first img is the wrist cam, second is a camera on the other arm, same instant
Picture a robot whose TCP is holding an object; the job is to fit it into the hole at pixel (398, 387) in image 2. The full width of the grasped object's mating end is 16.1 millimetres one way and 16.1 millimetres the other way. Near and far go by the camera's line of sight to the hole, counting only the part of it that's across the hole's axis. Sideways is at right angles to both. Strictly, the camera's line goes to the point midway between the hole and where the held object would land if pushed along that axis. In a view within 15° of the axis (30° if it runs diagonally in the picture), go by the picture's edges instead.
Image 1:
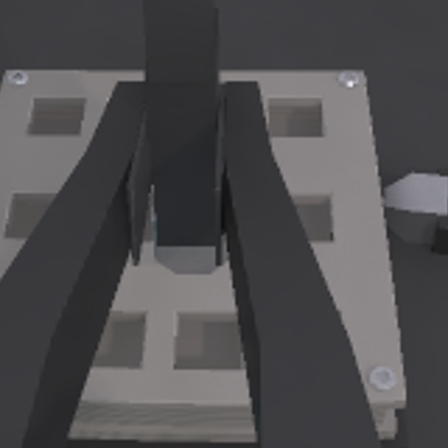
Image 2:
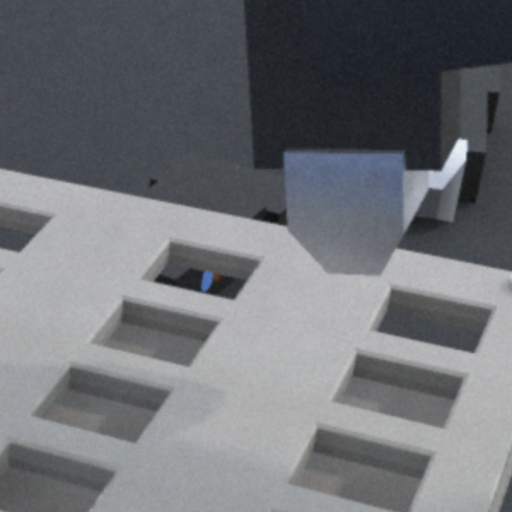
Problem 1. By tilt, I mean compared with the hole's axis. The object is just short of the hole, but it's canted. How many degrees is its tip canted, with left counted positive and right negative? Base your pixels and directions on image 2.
-11°

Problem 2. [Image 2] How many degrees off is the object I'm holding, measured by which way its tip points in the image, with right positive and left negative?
11°

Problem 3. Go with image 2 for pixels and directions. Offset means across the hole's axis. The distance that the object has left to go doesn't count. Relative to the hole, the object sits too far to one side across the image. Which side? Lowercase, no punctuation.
left
